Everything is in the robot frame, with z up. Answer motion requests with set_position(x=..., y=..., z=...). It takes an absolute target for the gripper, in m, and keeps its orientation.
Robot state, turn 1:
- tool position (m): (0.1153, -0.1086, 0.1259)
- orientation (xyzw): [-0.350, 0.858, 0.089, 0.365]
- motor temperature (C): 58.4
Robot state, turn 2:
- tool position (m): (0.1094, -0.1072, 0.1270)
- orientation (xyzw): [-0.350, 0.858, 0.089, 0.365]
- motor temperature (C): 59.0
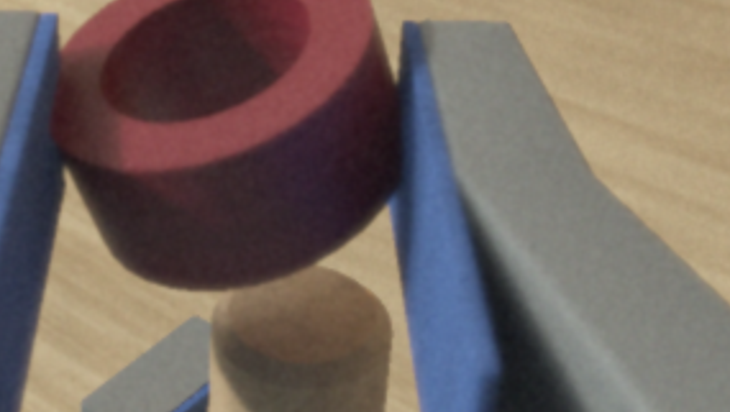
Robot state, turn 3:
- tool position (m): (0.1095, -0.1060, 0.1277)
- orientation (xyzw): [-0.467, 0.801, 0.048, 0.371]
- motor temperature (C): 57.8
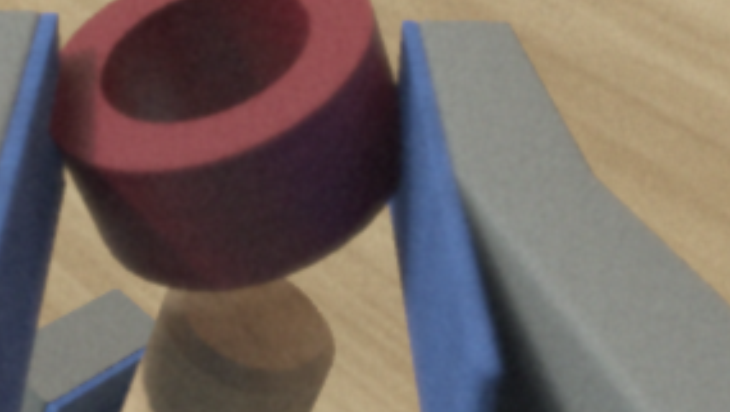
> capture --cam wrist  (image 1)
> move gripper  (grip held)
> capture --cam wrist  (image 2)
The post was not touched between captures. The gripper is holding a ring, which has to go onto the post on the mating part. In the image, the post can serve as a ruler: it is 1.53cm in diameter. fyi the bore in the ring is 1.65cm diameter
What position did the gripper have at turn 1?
(0.1153, -0.1086, 0.1259)
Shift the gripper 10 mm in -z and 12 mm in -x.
set_position(x=0.0975, y=-0.1060, z=0.1177)
